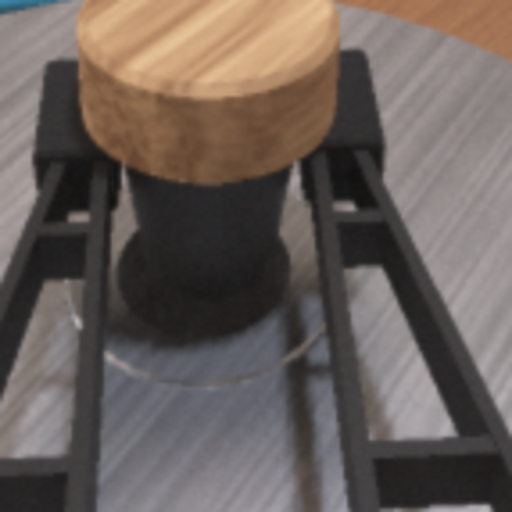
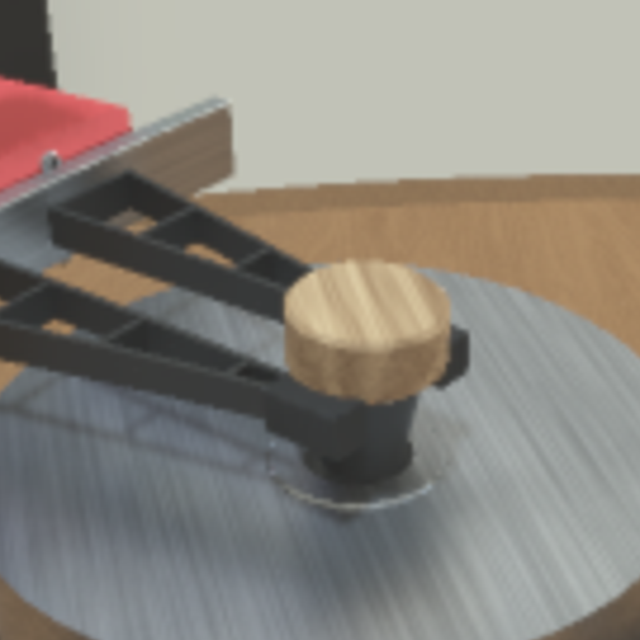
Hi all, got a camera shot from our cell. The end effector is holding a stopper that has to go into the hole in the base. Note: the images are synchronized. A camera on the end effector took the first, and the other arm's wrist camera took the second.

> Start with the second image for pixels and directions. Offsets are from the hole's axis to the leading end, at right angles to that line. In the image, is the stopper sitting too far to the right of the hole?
Yes

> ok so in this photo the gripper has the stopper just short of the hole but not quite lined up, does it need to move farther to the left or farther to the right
farther to the left

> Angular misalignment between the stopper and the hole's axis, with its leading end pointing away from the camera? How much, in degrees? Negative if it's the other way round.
4

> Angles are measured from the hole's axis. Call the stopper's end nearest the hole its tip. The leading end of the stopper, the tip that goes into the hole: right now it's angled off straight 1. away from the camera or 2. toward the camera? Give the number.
1

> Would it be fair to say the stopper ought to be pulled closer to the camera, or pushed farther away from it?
pushed

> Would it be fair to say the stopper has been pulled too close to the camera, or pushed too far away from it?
pulled
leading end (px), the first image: (208, 251)
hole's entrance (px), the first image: (203, 267)
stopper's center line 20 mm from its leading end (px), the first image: (208, 111)
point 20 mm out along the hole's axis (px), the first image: (198, 135)
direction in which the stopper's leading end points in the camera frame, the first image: [-0.01, 0.86, 0.51]
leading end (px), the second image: (362, 454)
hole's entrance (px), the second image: (357, 452)
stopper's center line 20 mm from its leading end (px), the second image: (365, 362)
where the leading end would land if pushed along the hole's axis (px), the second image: (362, 457)
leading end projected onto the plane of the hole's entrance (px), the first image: (208, 255)

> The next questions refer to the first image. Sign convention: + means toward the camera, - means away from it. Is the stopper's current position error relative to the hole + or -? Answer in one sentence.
The error is -.

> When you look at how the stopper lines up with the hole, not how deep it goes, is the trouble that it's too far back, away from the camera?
Yes

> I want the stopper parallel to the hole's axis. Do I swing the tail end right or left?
left
